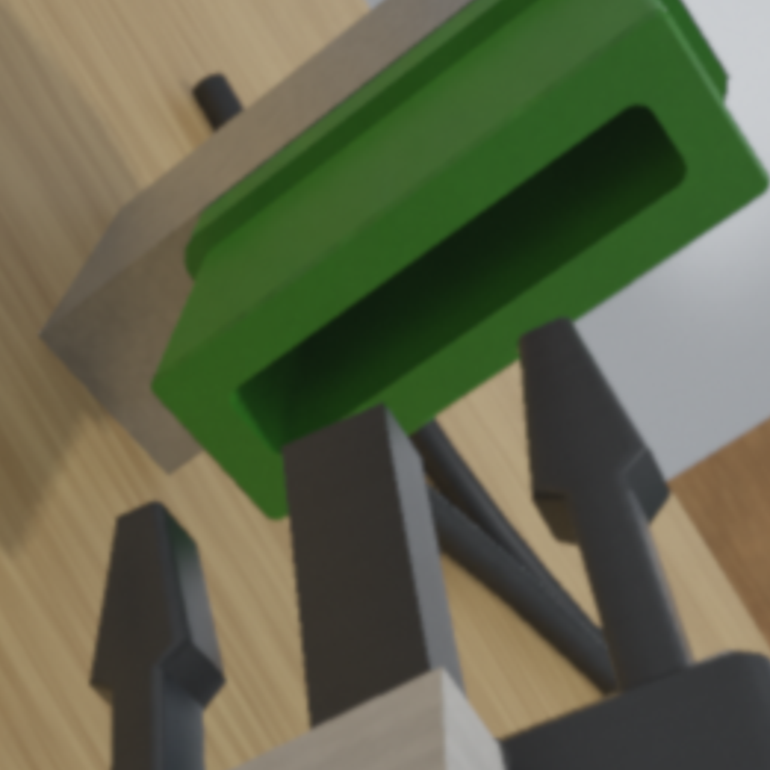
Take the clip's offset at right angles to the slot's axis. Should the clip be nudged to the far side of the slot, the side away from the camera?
No
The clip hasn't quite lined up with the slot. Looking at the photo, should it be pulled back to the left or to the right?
It should be pulled back to the right.
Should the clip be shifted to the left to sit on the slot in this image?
No
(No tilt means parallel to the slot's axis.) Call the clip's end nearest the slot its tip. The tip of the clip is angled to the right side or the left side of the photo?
It is angled to the left side.
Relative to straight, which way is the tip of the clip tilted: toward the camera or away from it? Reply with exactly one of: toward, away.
toward
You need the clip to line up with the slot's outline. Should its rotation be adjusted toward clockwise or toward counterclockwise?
It should be adjusted toward counterclockwise.
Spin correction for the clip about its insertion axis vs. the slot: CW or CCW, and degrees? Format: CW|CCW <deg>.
CCW 11.1
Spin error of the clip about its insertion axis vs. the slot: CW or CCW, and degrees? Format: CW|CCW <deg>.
CW 11.1
